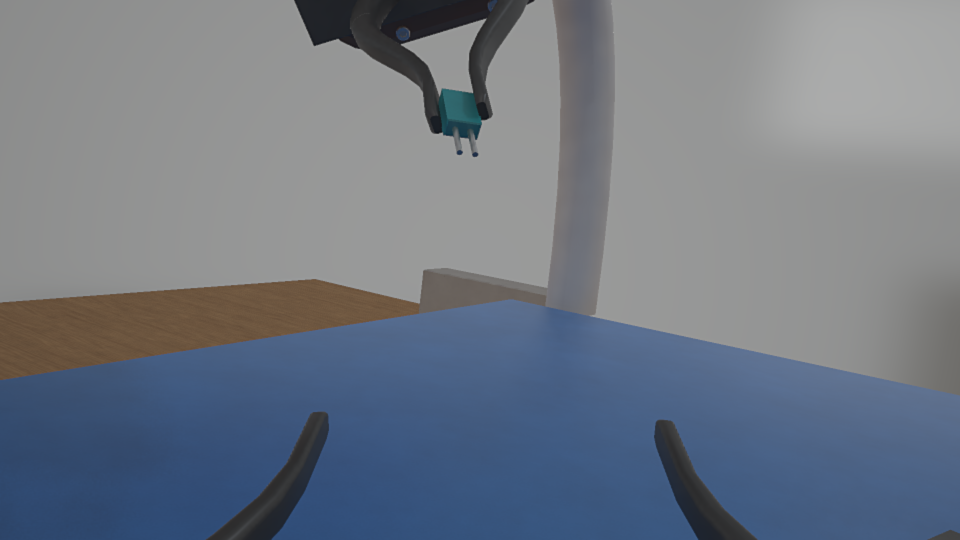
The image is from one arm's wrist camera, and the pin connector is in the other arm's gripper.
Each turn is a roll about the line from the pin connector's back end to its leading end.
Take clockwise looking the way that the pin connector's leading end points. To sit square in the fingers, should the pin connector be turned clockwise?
Yes
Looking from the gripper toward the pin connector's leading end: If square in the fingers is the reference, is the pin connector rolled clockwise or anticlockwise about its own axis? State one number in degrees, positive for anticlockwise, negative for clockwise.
29
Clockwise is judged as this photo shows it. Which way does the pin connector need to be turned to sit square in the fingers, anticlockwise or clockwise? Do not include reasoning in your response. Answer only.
Anticlockwise
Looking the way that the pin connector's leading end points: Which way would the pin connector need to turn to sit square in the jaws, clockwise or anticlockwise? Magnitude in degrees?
29 deg clockwise
